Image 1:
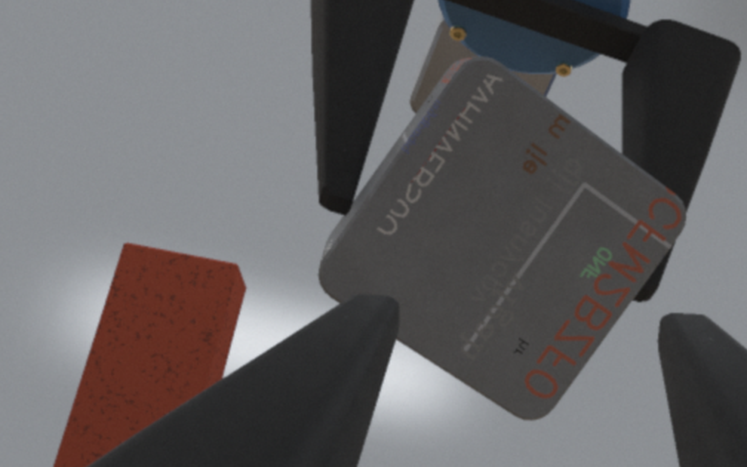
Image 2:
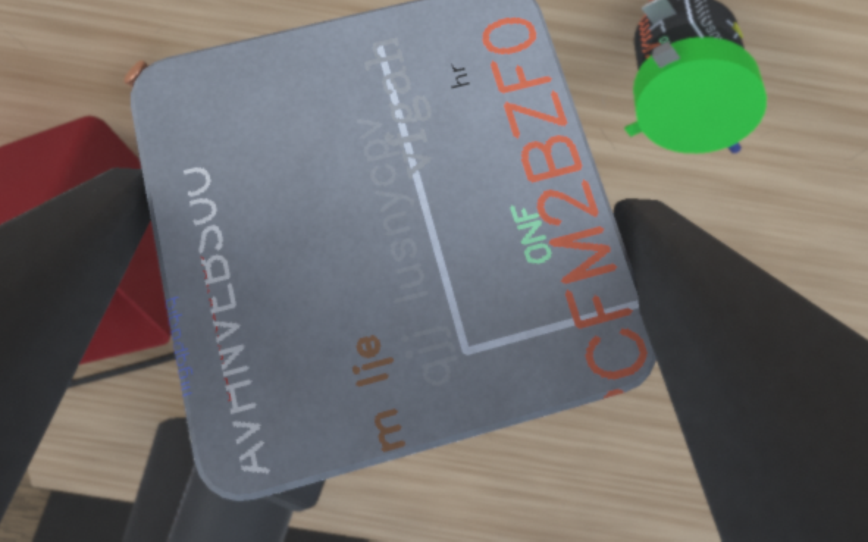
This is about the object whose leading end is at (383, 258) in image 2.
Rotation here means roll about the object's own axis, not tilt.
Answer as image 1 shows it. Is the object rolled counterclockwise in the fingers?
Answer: No
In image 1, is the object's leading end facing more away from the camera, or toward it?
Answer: Toward
